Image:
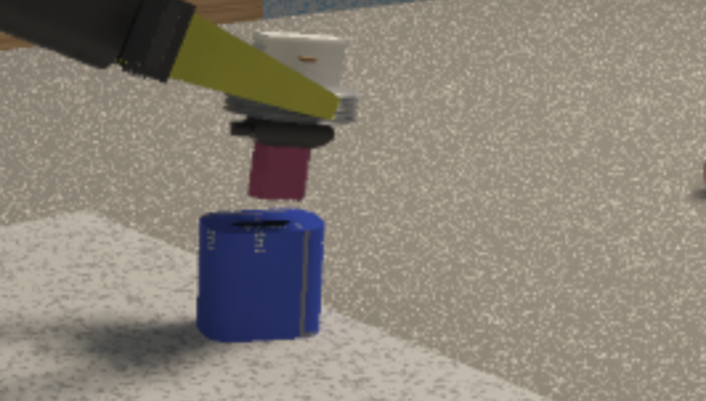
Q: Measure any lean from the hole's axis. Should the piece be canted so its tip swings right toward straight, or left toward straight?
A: Right

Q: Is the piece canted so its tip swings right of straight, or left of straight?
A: Left

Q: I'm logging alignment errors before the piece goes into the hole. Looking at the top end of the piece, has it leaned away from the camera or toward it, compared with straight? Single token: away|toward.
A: away

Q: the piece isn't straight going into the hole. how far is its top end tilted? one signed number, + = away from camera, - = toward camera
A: +6.0°

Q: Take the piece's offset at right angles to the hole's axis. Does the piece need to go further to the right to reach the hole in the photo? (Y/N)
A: N
